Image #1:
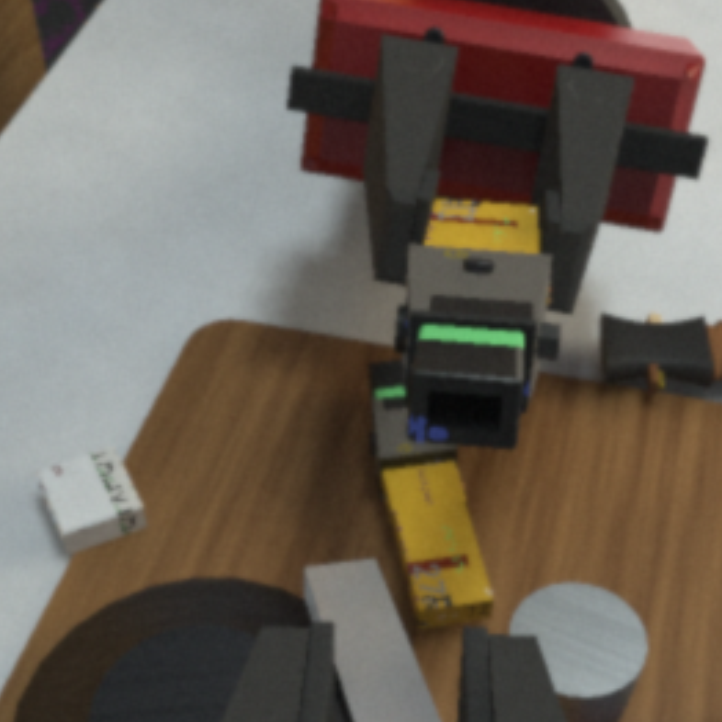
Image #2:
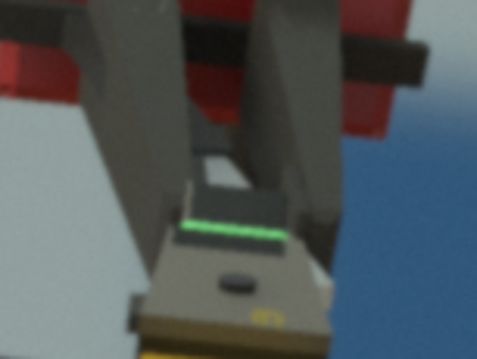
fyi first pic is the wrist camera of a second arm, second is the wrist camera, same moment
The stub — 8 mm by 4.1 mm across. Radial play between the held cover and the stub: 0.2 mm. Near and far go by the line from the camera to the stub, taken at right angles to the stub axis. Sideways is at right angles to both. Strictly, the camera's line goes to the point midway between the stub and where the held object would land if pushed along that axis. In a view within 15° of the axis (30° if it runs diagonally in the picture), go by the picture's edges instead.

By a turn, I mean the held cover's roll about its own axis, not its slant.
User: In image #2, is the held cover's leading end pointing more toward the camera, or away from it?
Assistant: away

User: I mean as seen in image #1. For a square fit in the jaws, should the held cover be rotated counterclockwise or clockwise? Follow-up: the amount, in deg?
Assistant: clockwise, 6°

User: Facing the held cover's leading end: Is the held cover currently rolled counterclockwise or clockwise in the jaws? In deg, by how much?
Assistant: counterclockwise, 6°
